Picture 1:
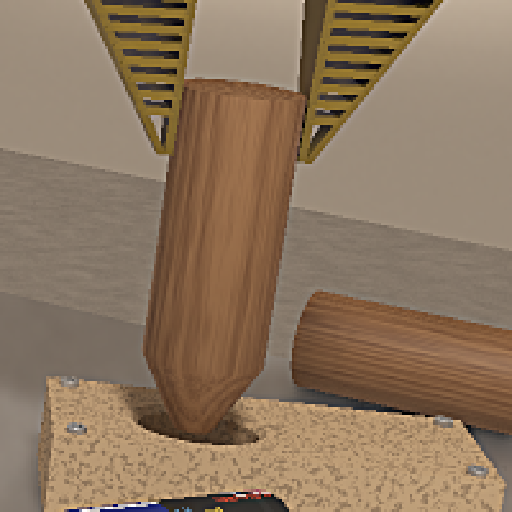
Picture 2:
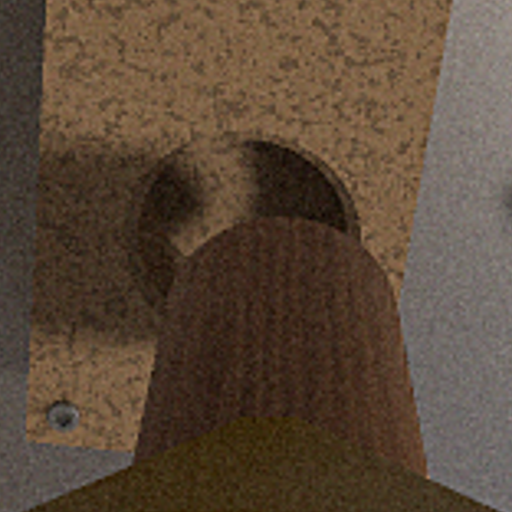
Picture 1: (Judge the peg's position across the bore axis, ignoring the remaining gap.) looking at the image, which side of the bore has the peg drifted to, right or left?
left
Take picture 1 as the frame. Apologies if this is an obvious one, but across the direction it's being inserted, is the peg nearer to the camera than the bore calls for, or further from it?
nearer
